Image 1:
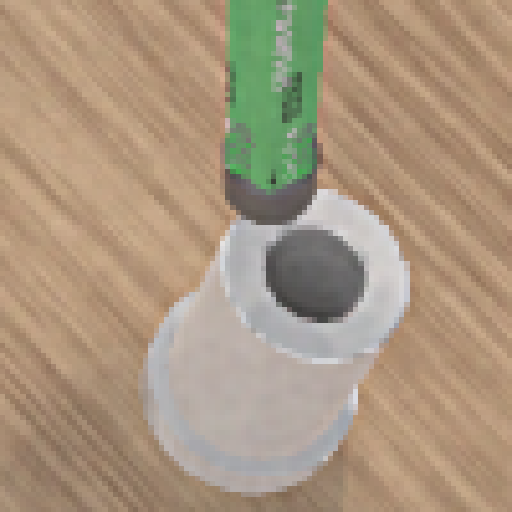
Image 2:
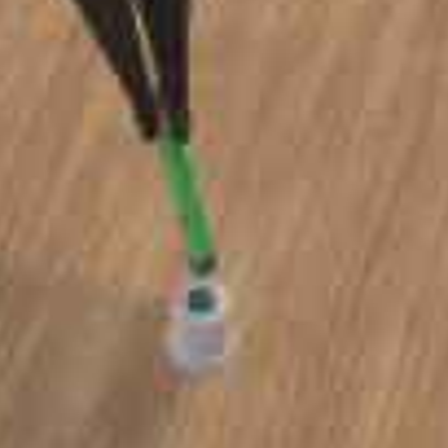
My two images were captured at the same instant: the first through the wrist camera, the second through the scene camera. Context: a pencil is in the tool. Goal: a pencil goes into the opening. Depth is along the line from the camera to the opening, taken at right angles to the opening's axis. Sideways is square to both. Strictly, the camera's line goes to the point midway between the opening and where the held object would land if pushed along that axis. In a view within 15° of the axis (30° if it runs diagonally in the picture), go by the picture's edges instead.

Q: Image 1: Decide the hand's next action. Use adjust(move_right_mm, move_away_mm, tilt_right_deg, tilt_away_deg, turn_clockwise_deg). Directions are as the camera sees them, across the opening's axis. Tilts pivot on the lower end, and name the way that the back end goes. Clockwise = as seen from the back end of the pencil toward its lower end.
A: adjust(8.2, -1.5, 10, 10, 0)
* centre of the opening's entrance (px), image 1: [317, 271]
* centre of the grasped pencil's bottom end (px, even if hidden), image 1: [269, 186]
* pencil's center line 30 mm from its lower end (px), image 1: [275, 43]
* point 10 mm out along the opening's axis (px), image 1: [343, 226]
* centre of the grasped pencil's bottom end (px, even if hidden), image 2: [204, 268]
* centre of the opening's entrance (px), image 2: [201, 300]
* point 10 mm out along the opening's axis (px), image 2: [201, 285]
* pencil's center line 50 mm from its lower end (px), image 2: [178, 166]
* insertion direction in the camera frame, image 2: [-0.02, 0.51, 0.86]
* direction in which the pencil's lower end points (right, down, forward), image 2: [0.16, 0.63, 0.76]
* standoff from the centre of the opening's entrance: 7 mm
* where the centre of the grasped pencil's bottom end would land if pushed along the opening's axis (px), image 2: [204, 279]
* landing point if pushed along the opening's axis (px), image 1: [252, 220]
